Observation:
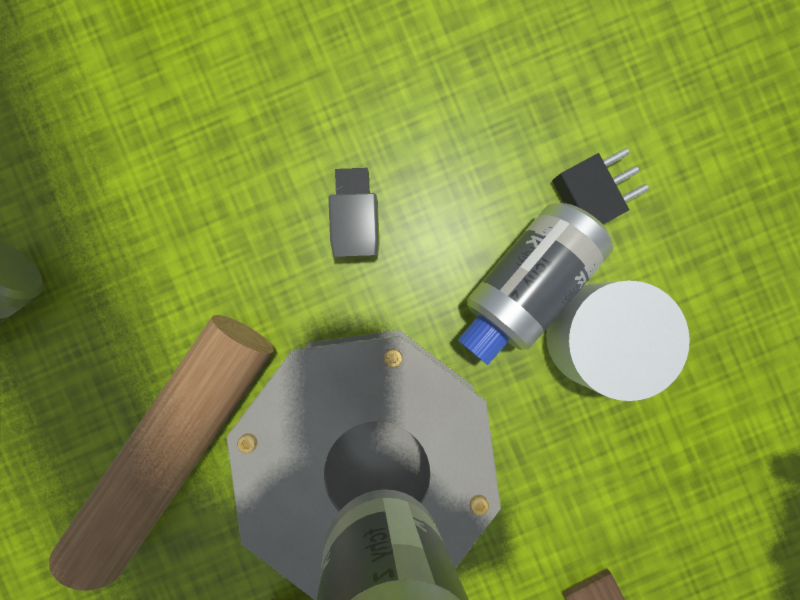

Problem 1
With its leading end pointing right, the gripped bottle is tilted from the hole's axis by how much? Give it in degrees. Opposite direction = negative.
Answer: -6.3
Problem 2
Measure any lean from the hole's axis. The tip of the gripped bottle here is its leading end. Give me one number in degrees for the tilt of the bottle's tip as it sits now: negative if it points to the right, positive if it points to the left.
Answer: +6.3°
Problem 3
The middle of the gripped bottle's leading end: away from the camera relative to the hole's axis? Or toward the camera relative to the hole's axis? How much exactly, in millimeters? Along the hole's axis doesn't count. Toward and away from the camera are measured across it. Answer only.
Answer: Away, 2.0 mm
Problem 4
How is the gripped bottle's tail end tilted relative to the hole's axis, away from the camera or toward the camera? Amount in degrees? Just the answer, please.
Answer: Toward, 6.4°
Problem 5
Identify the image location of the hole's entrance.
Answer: [377, 474]
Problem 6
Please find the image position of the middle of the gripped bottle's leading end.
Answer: [381, 545]
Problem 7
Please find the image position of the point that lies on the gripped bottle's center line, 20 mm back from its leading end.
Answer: [389, 597]
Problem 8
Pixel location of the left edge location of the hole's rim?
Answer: [324, 469]
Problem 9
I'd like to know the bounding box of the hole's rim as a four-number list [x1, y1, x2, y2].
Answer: [324, 421, 430, 527]
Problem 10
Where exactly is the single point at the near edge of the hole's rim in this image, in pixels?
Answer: [382, 421]
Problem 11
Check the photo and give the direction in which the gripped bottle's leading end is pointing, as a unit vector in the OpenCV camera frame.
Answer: [-0.12, 0.10, 0.99]
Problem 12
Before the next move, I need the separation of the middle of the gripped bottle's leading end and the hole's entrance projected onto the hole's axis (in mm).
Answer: 34.8 mm
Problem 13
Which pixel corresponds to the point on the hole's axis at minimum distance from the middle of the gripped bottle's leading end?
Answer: [369, 536]
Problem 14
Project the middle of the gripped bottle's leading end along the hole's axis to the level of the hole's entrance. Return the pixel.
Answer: [386, 481]
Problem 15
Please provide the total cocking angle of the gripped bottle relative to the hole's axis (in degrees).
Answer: 8.9°
